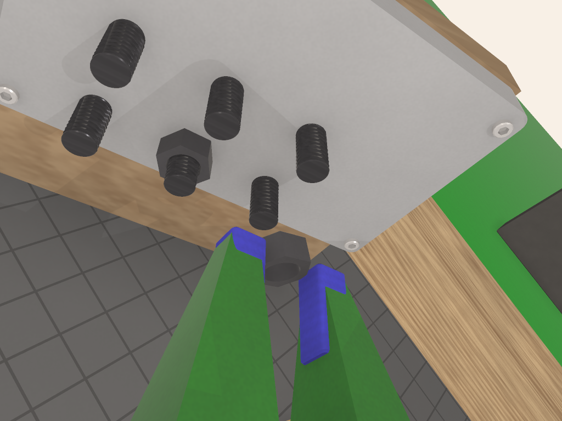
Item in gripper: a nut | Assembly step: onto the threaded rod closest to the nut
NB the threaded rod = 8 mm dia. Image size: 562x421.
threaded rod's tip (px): (263, 221)
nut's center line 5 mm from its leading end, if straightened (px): (276, 264)
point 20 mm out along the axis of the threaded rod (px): (260, 287)
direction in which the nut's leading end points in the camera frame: [-0.16, -0.80, 0.57]
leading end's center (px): (276, 247)
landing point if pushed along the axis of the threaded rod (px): (277, 207)
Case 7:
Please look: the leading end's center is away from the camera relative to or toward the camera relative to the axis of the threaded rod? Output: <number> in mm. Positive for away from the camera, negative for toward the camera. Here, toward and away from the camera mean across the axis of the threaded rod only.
-5.8
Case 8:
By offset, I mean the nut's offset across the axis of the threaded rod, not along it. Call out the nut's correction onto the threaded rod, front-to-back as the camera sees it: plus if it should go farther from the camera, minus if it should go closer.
+5.8 mm
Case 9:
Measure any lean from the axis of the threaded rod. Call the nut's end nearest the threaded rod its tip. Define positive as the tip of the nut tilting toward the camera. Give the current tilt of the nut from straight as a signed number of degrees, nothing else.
5
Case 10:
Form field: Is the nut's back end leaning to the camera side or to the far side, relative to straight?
The back end leans 5° to the far side.
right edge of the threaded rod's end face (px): (277, 222)
